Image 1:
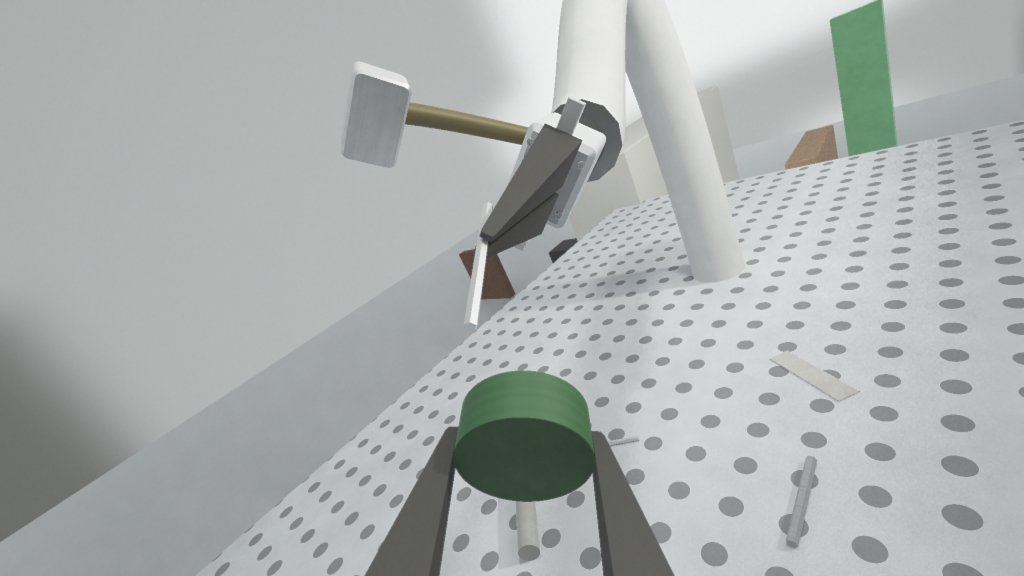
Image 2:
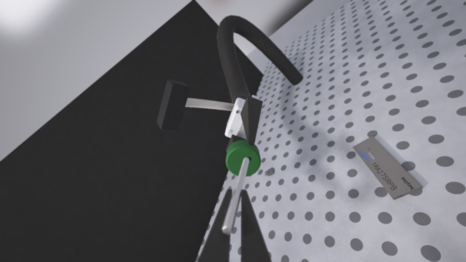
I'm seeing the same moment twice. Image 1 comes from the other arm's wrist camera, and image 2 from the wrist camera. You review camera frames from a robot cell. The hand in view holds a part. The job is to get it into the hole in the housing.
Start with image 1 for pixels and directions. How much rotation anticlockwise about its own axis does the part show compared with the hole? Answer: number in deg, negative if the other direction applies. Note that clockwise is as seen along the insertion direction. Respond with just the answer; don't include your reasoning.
3

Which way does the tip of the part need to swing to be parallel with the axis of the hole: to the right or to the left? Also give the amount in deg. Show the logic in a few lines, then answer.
Tip at (470, 327)
50 mm back along its center line: (483, 236)
If it were straight, that would be at (484, 251)
The difference has a component of 2.7 px to the left
At about 2.4 px/mm, that's 2.7 / 2.4 = 1.1 mm
Its back end leans asin(1.1 / 50) = 1° that way, so its tip points to the right
Answer: 1° left

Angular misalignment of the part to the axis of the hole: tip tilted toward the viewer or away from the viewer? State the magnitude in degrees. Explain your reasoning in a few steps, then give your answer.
Tip at (470, 327)
50 mm back along its center line: (483, 236)
If it were straight, that would be at (484, 251)
The difference has a component of 15.3 px toward the viewer
At about 2.1 px/mm, that's 15.3 / 2.1 = 7.3 mm
Its back end leans asin(7.3 / 50) = 8° that way, so its tip points away from the viewer
Answer: 8° away

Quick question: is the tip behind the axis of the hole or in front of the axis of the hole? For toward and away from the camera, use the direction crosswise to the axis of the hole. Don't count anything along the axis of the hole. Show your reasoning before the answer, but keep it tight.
Image 1: tip at (470, 327), hole at (505, 418)
Image 2: tip at (246, 159), hole at (248, 159)
Let g be the gap along the axis, d the offset away from image 1's camera, and s the offset to the right in image 1
s ≈ -14.1 mm
In image 1 it looks 27.6 mm out along the axis: 0.78 g - 0.62 d - 0.04 s = 27.6
In image 2 it looks -1.9 mm across the axis (right is positive): 0.95 d - 0.31 s = -1.9
Solving: g = 29.4 mm, d = -6.6 mm
Answer: in front
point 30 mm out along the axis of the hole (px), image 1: (510, 346)
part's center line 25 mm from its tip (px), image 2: (242, 175)
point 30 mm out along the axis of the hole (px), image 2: (250, 176)
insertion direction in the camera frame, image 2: [0.04, -0.34, 0.94]
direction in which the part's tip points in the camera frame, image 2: [0.18, -0.28, 0.94]
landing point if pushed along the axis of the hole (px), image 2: (245, 144)
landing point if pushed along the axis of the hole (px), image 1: (456, 396)
